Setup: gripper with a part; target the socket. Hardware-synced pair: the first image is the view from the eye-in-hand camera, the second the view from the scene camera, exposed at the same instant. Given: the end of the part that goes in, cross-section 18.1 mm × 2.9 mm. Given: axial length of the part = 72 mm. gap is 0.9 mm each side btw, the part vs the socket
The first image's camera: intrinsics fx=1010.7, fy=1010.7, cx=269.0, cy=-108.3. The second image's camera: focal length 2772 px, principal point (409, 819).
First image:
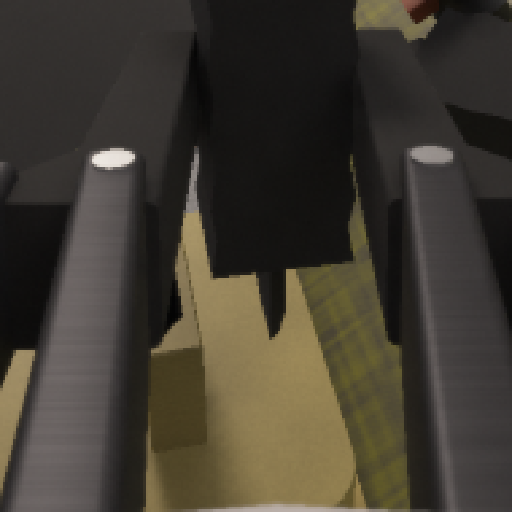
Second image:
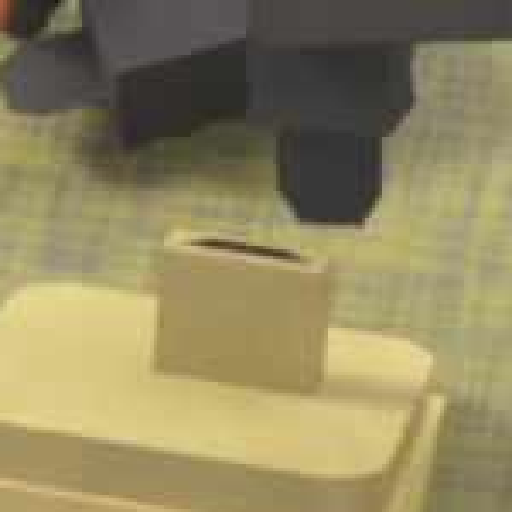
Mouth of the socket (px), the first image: (164, 290)
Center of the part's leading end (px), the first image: (270, 317)
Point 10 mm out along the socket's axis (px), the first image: (161, 245)
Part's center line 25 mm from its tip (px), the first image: (270, 189)
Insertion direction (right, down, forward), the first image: [0.01, 0.92, 0.39]
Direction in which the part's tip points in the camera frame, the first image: [0.00, 0.96, 0.29]
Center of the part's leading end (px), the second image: (331, 224)
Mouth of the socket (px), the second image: (248, 249)
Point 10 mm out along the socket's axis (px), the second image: (253, 190)
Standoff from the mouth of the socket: 0.6 mm
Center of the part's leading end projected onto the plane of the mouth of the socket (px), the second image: (330, 227)
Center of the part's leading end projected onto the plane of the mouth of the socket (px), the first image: (270, 320)

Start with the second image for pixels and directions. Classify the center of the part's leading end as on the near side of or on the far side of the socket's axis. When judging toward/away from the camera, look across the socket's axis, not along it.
Far side

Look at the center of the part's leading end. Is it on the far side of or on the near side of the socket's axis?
Far side

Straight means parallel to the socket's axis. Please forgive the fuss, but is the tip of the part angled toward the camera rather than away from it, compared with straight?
Yes

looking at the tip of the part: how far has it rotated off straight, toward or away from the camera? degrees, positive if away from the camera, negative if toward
-3°

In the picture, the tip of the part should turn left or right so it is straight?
left

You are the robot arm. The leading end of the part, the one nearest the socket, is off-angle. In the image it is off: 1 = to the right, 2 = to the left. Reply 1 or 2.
1

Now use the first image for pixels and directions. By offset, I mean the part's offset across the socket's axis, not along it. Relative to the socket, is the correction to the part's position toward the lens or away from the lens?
Away from the lens
